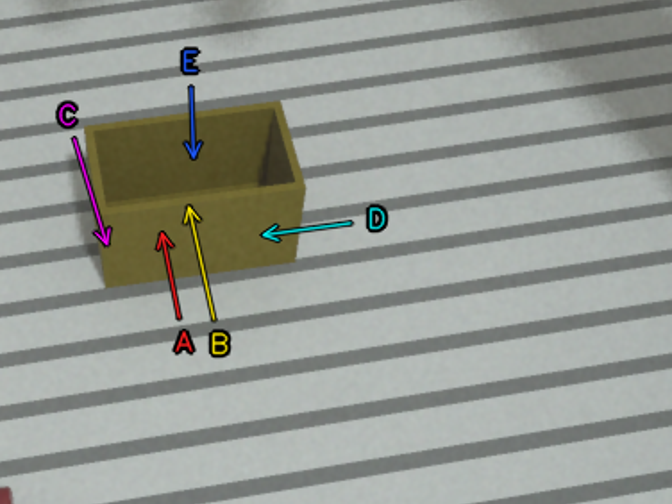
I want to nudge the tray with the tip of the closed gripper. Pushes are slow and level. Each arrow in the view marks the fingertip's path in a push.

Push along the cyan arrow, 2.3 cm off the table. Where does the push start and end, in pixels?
From (350, 223) to (263, 235)

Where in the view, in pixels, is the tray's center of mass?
(191, 201)

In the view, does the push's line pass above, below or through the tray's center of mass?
Below it

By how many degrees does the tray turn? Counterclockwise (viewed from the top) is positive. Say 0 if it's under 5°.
-14
